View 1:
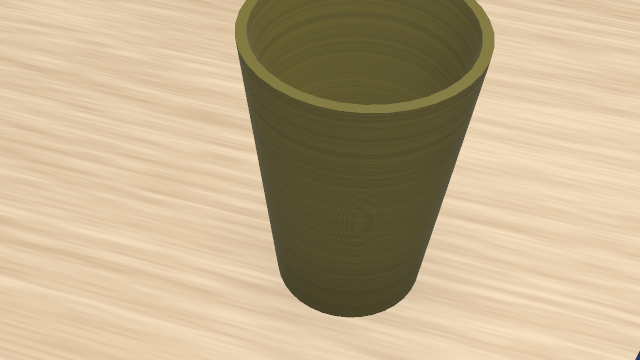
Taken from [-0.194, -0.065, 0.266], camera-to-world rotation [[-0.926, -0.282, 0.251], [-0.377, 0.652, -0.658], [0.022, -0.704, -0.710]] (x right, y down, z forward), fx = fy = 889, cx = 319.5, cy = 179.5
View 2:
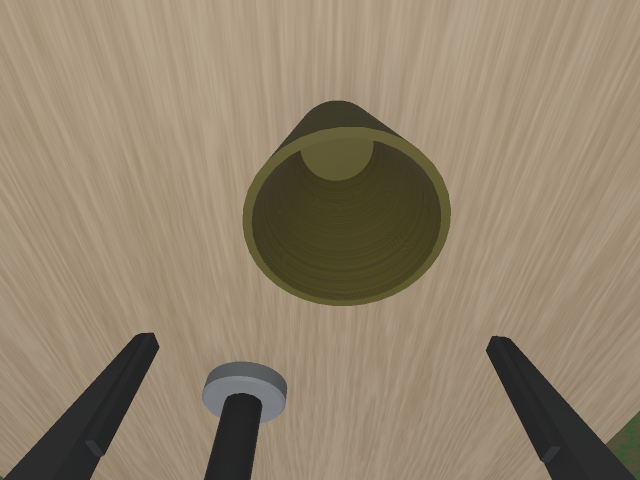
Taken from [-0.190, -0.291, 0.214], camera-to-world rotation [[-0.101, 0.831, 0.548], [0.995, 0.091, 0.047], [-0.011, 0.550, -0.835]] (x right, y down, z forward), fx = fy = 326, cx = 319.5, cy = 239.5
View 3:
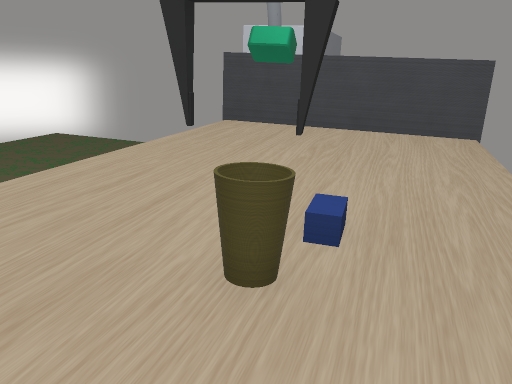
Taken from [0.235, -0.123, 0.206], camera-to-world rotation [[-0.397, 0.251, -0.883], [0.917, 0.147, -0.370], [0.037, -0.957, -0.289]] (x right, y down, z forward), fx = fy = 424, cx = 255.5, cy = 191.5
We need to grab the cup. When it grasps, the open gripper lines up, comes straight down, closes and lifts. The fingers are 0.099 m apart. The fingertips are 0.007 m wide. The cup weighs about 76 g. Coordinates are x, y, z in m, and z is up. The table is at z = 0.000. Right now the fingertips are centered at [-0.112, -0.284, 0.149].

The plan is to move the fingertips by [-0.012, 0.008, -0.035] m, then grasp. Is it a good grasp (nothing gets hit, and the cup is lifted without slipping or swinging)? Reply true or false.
false

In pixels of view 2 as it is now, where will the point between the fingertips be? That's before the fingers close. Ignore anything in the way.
[346, 244]

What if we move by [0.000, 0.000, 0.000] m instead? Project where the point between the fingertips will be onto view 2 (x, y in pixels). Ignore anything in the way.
[322, 341]
